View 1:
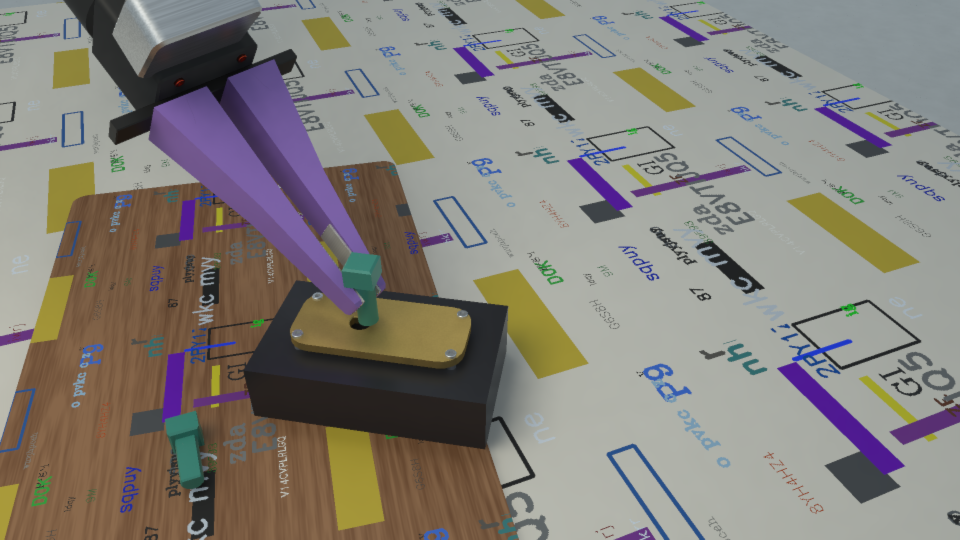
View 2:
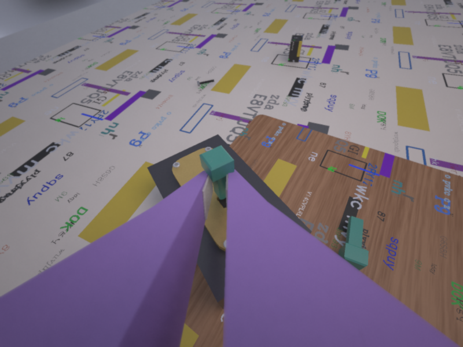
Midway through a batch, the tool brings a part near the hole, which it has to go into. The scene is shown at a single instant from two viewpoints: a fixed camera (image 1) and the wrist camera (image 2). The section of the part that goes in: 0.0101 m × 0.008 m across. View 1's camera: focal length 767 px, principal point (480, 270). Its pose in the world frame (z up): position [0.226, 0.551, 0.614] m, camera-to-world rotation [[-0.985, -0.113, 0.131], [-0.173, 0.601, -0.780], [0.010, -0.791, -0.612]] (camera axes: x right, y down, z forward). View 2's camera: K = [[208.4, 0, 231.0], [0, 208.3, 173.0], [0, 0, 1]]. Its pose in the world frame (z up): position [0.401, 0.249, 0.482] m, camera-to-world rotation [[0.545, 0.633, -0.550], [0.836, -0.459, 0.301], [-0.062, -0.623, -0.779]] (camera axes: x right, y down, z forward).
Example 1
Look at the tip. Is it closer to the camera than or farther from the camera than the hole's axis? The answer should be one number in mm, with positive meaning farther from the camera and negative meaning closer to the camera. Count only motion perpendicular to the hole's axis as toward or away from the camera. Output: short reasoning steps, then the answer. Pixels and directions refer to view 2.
View 2: tip at (220, 193), hole at (224, 200)
View 1: tip at (368, 320), hole at (360, 321)
Let g be the gap along the axis, d the offset away from view 2's camera, and s the offset to the right in view 2
s ≈ -1.5 mm
In view 2 it looks 4.8 mm out along the axis: 0.53 g + 0.85 d + 0.01 s = 4.8
In view 1 it looks 0.4 mm out along the axis: 0.75 g - 0.46 d - 0.47 s = 0.4
Solving: g = 2.2 mm, d = 4.3 mm
Answer: 4.3
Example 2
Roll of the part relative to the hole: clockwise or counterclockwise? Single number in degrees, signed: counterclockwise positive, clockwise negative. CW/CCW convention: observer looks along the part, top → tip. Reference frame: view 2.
-1
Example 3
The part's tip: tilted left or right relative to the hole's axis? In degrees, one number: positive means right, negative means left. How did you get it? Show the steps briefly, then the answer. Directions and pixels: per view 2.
Tip at (220, 193)
30 mm back along its center line: (217, 164)
If it were straight, that would be at (215, 165)
The difference has a component of 1.9 px right
At about 1.74 px/mm, that's 1.9 / 1.74 = 1.1 mm
Its top leans asin(1.1 / 30) = 2° that way, so its tip points left
Answer: -2
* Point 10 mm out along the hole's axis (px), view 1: (358, 306)
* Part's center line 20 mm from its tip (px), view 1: (364, 289)
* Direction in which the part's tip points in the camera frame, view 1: [0.01, 0.77, 0.64]
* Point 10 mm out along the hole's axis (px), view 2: (222, 192)
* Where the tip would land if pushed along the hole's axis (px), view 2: (221, 195)
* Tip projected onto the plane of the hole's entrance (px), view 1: (369, 323)
